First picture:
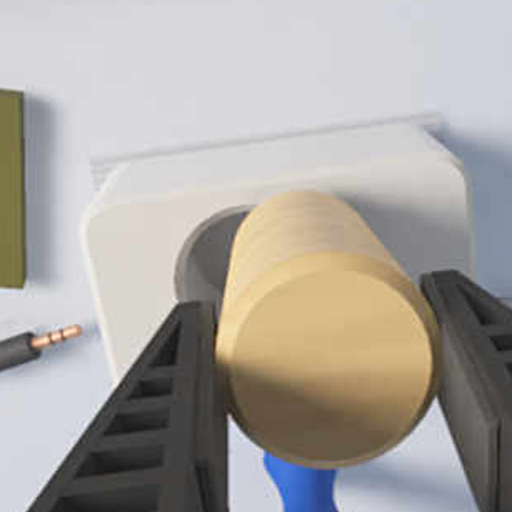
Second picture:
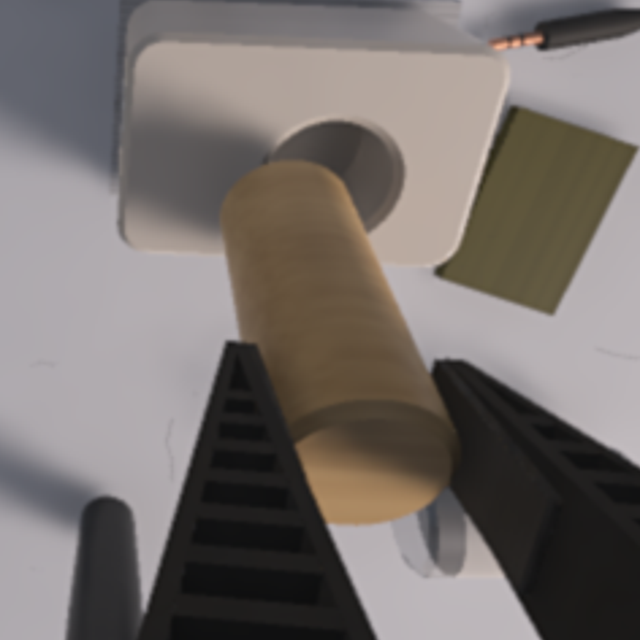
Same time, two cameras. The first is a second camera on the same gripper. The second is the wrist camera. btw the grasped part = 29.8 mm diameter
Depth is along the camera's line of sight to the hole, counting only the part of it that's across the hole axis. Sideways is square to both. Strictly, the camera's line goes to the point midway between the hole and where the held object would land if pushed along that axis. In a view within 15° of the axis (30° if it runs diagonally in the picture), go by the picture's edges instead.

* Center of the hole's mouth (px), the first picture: (254, 281)
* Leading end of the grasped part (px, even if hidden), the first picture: (303, 258)
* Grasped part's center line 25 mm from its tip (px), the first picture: (309, 283)
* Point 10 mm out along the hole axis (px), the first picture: (255, 296)
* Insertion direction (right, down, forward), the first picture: [-0.11, -0.33, 0.94]
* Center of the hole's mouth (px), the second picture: (329, 184)
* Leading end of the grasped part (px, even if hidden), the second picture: (282, 211)
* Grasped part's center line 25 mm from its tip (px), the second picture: (302, 275)
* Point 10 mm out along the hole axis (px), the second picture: (339, 202)
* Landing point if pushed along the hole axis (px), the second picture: (278, 201)
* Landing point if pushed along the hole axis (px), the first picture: (301, 251)

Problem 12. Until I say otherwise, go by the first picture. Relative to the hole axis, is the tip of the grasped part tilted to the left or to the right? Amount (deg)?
0°

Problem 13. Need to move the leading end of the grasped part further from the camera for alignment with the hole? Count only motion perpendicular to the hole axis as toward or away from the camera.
Yes

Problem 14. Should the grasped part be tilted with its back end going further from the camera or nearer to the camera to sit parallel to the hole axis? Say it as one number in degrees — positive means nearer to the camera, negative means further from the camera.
-7

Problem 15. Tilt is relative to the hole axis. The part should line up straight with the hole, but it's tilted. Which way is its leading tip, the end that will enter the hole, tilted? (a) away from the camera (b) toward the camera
a
